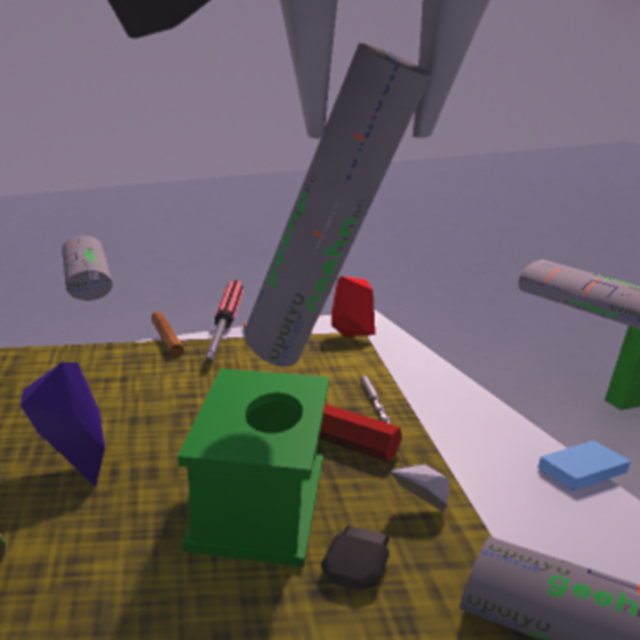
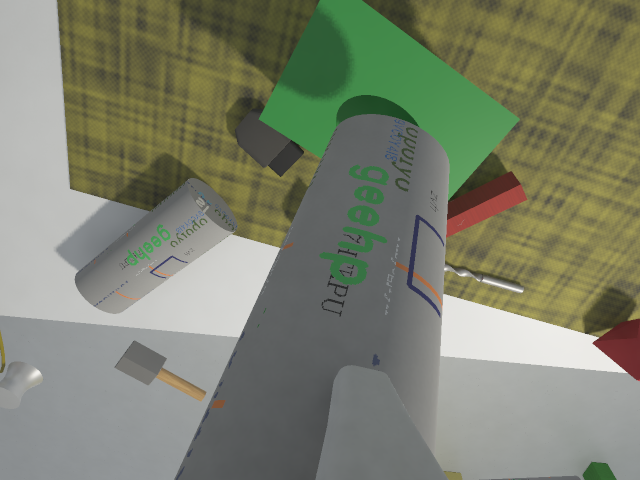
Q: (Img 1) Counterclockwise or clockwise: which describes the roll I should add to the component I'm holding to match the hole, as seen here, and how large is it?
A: Clockwise, 13°.
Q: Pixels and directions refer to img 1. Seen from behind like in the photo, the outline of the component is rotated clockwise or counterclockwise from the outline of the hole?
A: counterclockwise
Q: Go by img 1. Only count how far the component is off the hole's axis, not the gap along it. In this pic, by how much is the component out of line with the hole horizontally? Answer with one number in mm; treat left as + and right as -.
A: +1.8 mm
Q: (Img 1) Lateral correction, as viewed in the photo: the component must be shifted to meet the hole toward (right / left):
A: Right
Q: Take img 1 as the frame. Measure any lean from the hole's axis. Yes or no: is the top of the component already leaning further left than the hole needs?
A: no
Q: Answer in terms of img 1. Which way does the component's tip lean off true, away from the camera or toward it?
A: Away
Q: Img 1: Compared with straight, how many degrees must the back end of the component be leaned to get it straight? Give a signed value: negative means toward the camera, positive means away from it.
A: +3°
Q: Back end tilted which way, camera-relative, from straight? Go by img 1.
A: Toward the camera.
